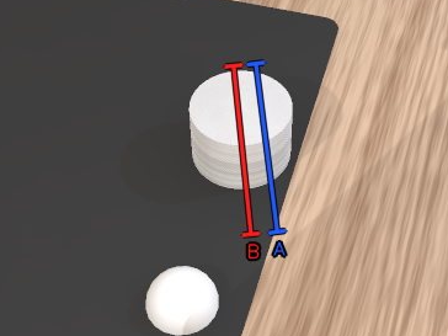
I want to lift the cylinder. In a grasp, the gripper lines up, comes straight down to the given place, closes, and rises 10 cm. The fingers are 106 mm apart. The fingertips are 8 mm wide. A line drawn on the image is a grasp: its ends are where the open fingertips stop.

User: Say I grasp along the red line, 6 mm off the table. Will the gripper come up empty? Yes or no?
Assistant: No
